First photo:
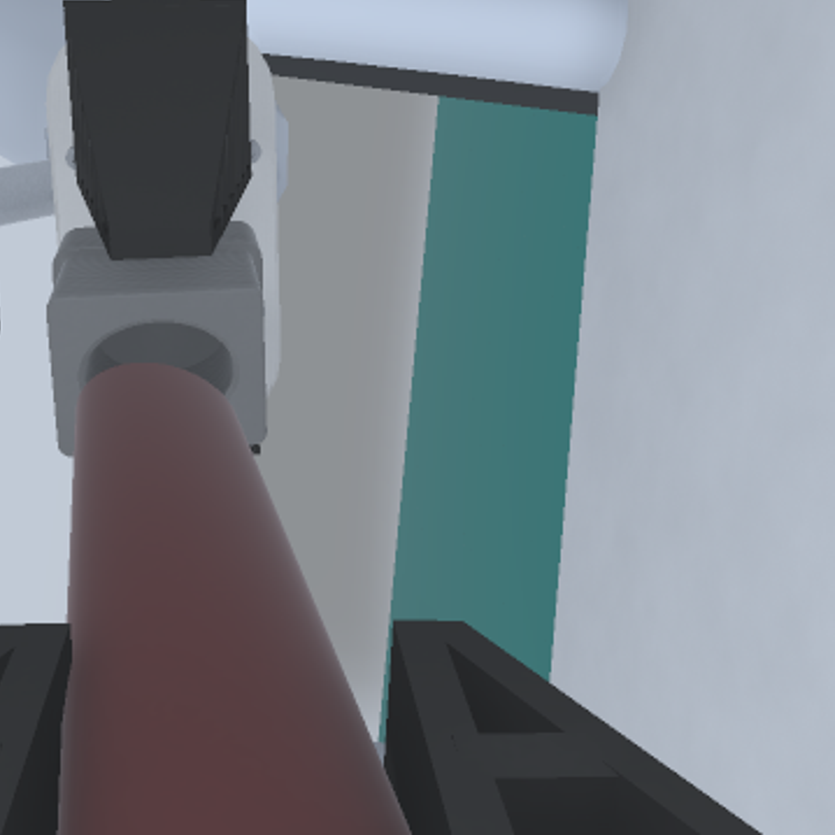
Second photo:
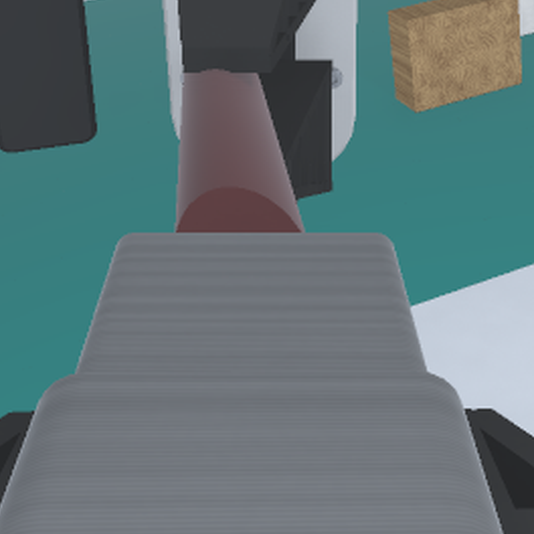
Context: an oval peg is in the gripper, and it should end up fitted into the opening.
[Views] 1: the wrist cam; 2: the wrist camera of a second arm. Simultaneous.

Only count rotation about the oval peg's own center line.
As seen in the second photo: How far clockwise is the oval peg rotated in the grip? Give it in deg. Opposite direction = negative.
-22
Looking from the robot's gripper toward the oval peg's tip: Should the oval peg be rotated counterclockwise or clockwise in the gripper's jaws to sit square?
Counterclockwise
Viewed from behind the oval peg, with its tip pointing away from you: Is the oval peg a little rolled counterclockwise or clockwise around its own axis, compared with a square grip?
Clockwise
